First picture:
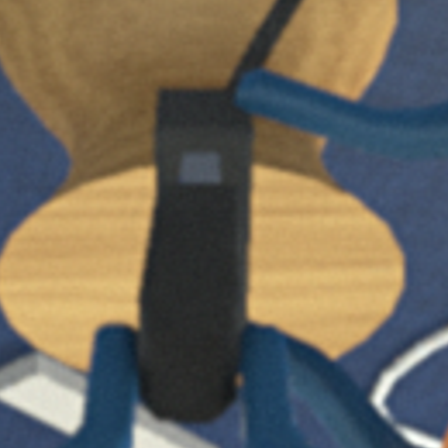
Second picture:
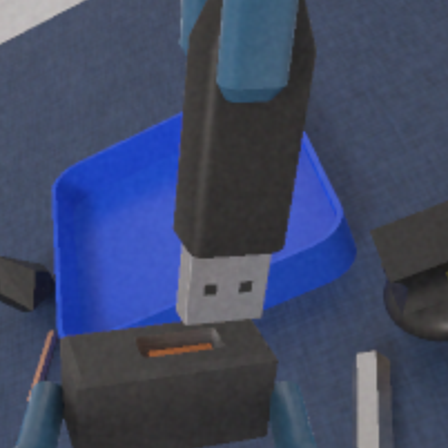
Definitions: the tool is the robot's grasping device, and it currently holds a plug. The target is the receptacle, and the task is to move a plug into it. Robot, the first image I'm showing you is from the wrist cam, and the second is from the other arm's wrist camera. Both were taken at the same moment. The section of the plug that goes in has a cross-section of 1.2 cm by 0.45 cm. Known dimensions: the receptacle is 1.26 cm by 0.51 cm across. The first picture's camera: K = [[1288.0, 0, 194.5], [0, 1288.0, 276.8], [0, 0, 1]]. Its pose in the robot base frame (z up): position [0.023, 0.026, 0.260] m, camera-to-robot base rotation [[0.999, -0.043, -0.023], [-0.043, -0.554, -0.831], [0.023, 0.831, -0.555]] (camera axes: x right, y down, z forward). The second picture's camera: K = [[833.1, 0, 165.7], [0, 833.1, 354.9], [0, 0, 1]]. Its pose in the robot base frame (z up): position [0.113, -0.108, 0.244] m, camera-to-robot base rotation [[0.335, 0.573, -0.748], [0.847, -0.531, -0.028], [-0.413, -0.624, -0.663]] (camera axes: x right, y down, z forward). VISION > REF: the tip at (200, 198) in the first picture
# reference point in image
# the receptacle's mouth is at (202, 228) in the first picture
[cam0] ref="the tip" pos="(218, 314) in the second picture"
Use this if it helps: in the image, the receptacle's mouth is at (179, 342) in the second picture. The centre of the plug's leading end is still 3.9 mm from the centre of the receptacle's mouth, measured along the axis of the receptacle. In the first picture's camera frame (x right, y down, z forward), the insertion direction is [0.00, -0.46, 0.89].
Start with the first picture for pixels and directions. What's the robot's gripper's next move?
Tilt the plug's back end 2 degrees to the far side, pivoting on its tip. Move the plug 6.0 mm to the far side. Then guide it straight in.
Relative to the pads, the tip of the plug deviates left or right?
right
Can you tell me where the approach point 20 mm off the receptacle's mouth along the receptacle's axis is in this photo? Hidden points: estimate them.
(203, 303)
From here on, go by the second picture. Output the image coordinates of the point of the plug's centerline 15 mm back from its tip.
(230, 221)
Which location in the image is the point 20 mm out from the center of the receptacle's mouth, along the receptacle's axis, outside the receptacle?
(187, 220)
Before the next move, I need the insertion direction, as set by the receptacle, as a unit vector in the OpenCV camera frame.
[-0.04, 0.80, 0.59]
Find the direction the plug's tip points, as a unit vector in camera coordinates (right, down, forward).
[-0.07, 0.83, 0.56]
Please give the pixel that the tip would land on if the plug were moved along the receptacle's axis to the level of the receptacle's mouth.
(216, 336)
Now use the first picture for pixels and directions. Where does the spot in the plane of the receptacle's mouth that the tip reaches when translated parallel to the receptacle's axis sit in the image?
(200, 186)
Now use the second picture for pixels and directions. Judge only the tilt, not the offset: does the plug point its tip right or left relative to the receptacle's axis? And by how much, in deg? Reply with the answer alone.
1 degree left
